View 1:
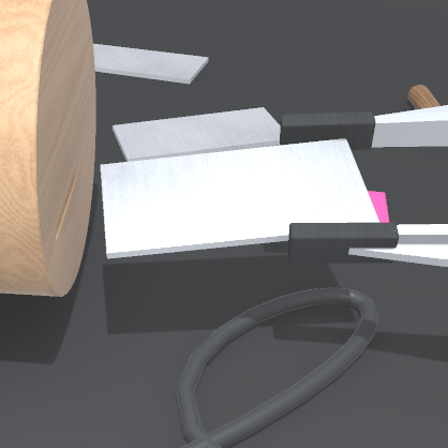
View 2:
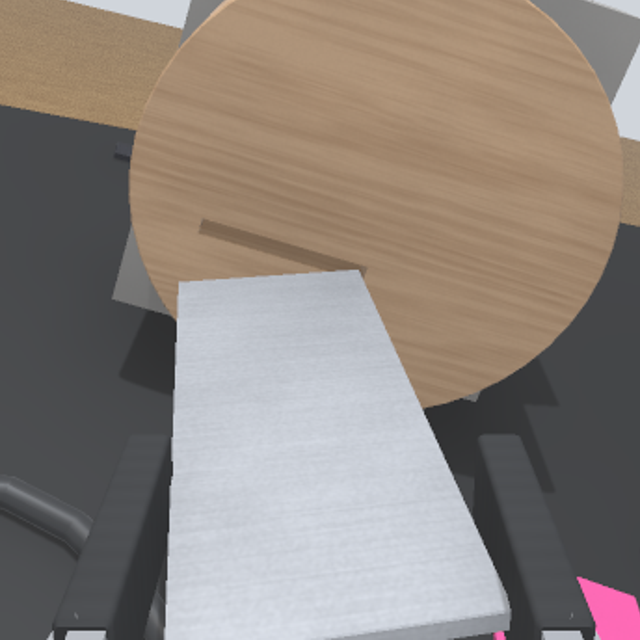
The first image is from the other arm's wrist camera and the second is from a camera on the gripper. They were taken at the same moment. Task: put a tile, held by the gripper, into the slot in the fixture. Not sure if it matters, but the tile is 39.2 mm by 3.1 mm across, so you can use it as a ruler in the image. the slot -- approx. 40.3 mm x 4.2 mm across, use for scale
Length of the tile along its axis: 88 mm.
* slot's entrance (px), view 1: (67, 200)
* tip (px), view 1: (103, 209)
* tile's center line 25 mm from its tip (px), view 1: (176, 201)
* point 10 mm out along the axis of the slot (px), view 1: (95, 202)
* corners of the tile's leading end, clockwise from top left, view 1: (99, 164), (100, 170), (107, 258), (106, 253)
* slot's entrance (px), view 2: (283, 250)
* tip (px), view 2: (270, 281)
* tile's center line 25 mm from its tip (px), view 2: (282, 342)
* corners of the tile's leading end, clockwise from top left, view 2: (178, 281), (358, 269), (358, 281), (179, 294)
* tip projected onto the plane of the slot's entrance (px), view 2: (274, 255)
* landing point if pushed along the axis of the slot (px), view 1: (66, 207)
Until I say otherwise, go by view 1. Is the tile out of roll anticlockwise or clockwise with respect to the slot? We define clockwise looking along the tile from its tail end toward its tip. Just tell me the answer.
anticlockwise
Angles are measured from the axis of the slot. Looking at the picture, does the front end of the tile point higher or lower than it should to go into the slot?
lower
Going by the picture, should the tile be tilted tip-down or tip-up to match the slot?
tip-up
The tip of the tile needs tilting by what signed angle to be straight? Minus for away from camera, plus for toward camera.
-5°
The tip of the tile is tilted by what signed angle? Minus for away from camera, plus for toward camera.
+5°
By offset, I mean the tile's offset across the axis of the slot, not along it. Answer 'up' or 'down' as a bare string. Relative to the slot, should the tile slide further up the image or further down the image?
up
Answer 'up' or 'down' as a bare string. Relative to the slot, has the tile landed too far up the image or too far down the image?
down
